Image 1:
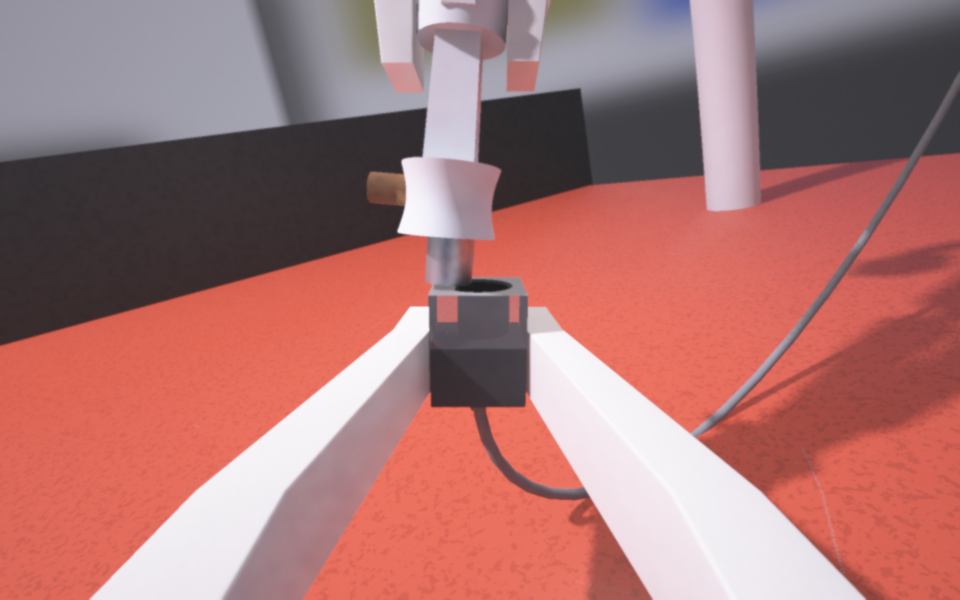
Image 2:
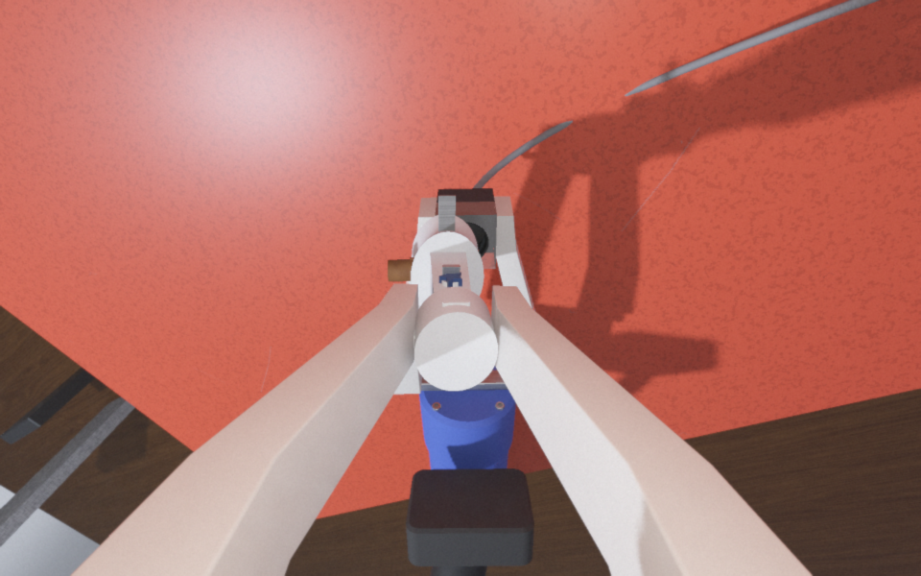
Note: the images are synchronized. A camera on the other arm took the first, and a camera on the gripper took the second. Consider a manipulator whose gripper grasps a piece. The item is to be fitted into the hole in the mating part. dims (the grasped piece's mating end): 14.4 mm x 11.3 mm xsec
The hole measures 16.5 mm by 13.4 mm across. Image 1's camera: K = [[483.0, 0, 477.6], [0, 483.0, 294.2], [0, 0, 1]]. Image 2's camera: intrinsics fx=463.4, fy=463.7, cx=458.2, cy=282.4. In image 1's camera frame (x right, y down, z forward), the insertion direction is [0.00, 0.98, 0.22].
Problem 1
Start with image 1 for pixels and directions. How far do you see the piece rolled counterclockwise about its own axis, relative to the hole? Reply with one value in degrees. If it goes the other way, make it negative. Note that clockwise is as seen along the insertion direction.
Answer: -2
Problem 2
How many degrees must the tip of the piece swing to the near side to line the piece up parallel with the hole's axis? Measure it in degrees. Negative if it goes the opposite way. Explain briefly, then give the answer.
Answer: Tip at (443, 282)
50 mm back along its center line: (458, 79)
If it were straight, that would be at (440, 75)
The difference has a component of 3.1 px to the far side
At about 0.92 px/mm, that's 3.1 / 0.92 = 3.4 mm
Its back end leans asin(3.4 / 50) = 4° that way, so its tip points to the near side
Final answer: -4
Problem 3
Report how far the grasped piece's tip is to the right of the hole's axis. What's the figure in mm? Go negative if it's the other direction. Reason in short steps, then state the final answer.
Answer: Tip at (443, 282), hole at (478, 285)
Gap along the axis ≈ 0.9 mm
Pushed straight in, it lands at (443, 285)
Its miss has a component of 34.2 px left
Scale that way ≈ 3.84 px/mm
Offset = 34.2 / 3.84 = 8.9 mm
Final answer: -8.9
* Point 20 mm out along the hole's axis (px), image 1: (478, 207)
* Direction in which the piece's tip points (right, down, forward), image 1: [-0.08, 0.99, 0.15]
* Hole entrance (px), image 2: (466, 243)
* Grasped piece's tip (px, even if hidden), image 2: (443, 244)
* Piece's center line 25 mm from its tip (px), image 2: (446, 272)
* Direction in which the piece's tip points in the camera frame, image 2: [-0.07, -0.47, 0.88]
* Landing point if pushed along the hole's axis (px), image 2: (443, 243)
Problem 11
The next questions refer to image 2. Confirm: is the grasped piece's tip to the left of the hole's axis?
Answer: Yes
